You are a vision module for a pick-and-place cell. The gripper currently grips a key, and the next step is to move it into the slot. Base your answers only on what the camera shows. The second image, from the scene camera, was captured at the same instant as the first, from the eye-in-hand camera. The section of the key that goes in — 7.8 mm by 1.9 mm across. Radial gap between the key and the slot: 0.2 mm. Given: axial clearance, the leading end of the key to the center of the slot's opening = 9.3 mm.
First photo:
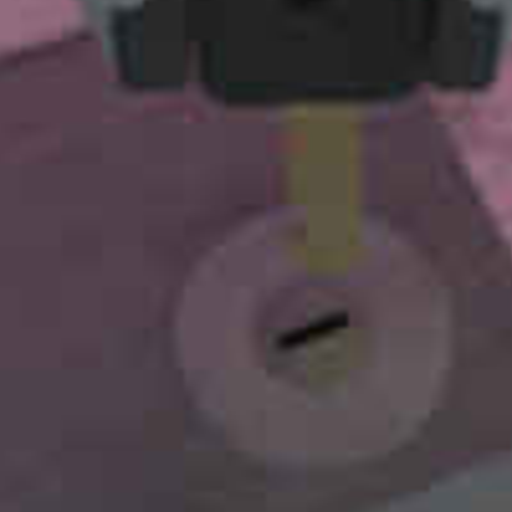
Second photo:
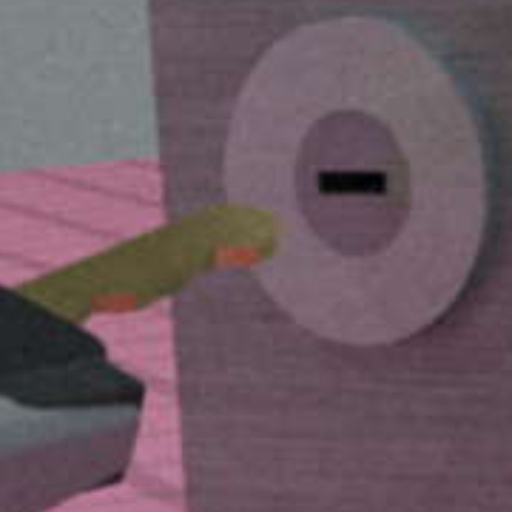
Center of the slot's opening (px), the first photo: [314, 331]
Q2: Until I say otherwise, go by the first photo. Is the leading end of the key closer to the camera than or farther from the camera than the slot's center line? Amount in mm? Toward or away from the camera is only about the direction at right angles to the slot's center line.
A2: 3.5 mm farther
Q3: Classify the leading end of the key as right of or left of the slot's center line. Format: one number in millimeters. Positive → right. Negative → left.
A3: 1.5
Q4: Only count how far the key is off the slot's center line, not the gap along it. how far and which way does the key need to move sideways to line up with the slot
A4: 1.5 mm left
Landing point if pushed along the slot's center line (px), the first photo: [328, 301]
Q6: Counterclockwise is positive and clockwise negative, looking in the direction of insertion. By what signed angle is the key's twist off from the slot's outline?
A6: -23.7°
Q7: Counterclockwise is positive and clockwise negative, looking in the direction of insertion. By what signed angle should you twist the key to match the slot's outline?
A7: +23.7°
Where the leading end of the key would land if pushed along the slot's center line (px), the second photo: [329, 209]
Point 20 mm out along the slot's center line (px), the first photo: [314, 259]
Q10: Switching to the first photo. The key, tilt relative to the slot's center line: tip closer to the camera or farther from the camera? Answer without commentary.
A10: Closer
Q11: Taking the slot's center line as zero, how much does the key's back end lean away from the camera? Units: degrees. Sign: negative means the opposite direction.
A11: 7.0
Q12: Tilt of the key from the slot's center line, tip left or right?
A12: Right
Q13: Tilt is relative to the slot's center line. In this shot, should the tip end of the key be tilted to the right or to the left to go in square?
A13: It should be tilted to the left.
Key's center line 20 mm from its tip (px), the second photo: [126, 280]
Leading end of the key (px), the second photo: [266, 222]
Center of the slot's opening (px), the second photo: [352, 182]
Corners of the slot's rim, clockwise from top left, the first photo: [276, 336], [343, 308], [352, 325], [284, 353]
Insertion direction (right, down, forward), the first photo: [0.00, 0.47, 0.88]
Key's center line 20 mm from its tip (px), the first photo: [320, 165]
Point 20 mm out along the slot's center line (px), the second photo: [213, 208]
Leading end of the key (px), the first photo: [329, 268]
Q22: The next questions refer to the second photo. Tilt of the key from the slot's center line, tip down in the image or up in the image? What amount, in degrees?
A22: 7.7 degrees up
